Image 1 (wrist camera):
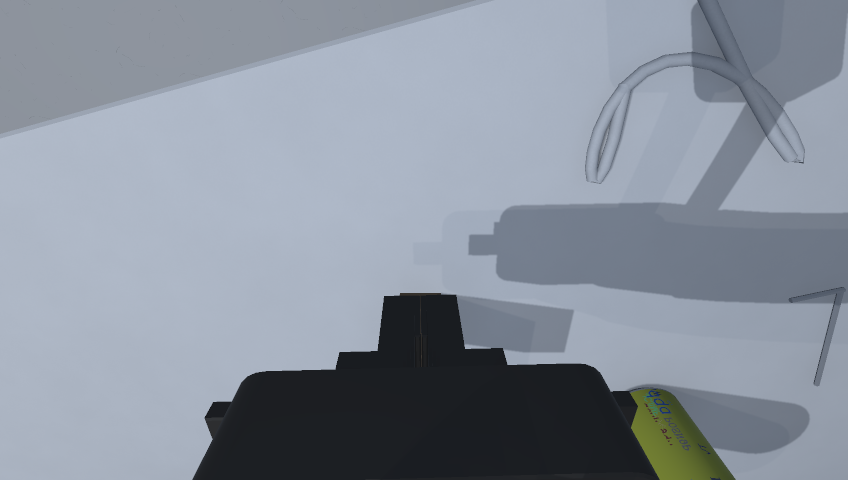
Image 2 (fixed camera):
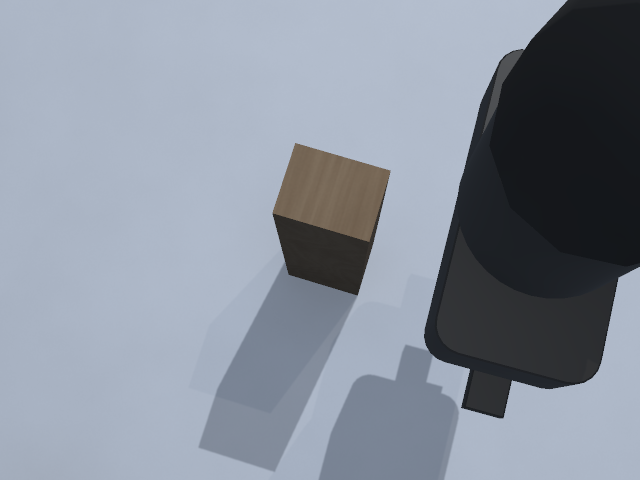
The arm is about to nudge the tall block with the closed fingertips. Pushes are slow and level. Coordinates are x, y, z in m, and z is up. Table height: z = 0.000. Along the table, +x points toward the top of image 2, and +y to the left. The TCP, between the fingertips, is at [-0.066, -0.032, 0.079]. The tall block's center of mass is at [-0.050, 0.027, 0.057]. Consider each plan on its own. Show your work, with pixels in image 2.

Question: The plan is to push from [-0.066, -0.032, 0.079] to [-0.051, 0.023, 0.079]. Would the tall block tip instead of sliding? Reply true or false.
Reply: Center of mass: [331, 231]
Path: [495, 262] to [341, 221]
The push is 0.079 m up, and the edge of the base is 0.016 m past the center of mass.
Tipping takes table friction over about 0.2, and most tables have more.
Answer: true

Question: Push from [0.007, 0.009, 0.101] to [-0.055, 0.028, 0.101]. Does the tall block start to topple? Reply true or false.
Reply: Center of mass: [331, 231]
Path: [380, 46] to [327, 216]
The push is 0.101 m up, and the edge of the base is 0.012 m past the center of mass.
Tipping takes table friction over about 0.1, and most tables have more.
Answer: true
